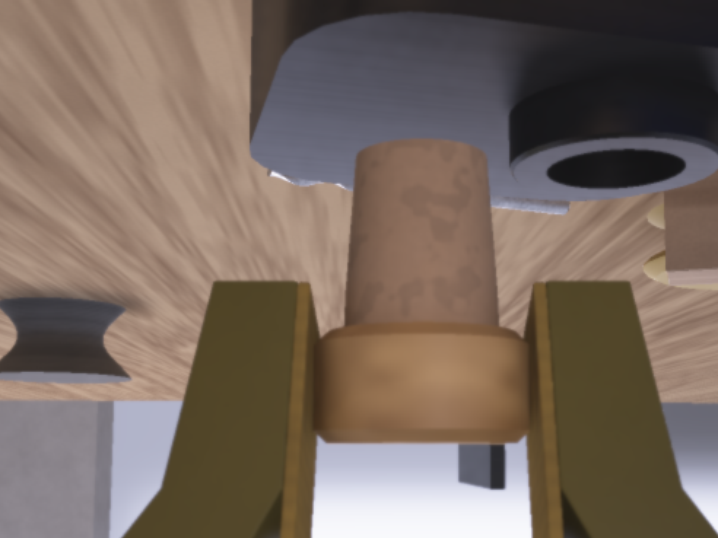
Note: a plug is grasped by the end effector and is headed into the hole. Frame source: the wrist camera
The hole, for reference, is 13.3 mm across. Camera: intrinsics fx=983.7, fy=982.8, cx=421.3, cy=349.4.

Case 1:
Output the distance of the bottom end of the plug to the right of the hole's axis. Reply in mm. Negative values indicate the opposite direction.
-17.2
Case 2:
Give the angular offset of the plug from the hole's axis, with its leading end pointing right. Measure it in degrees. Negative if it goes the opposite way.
0
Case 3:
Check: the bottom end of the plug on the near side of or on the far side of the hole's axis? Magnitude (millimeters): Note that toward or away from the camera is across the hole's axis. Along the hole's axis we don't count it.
Near side, 16.4 mm
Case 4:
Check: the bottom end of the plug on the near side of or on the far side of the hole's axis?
Near side
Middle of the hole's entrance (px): (615, 170)
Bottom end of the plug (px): (421, 159)
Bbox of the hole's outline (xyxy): [546, 149, 685, 188]
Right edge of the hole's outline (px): (685, 168)
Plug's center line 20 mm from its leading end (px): (421, 401)
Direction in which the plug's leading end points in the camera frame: [0.00, -0.99, 0.10]
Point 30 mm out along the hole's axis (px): (622, 481)
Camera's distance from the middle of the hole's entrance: 9.9 cm
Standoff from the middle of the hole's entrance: 3.3 mm
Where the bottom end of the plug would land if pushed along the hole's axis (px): (421, 119)
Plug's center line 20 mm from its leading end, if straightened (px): (421, 401)
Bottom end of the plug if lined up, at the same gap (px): (616, 203)
